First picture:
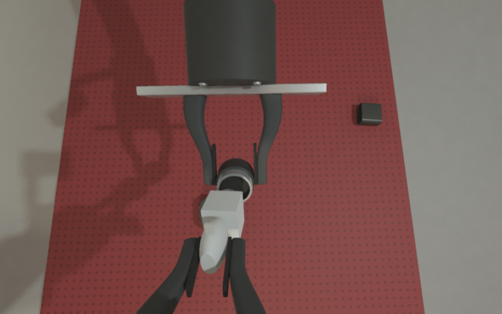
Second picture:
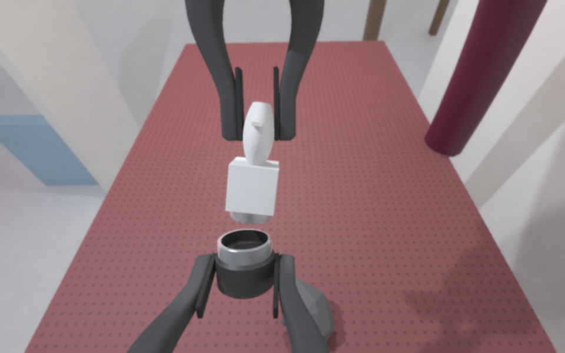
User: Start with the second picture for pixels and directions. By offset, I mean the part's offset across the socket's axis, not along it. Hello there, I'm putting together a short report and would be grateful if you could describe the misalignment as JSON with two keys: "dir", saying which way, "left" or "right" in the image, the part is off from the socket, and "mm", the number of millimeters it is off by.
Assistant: {"dir": "right", "mm": 3.4}
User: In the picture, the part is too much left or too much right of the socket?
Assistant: Too much right
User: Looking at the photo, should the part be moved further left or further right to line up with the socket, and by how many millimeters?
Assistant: Further left, 3.4 mm
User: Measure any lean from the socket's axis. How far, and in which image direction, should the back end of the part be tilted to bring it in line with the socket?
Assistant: 7° to the left
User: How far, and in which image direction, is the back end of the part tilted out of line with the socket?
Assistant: 7° to the right
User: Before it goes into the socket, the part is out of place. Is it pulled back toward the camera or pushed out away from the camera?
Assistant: Pushed out
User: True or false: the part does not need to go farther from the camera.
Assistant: True
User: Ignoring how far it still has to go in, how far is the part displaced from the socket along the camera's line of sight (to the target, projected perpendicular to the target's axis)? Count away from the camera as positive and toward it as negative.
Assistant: +1.9 mm
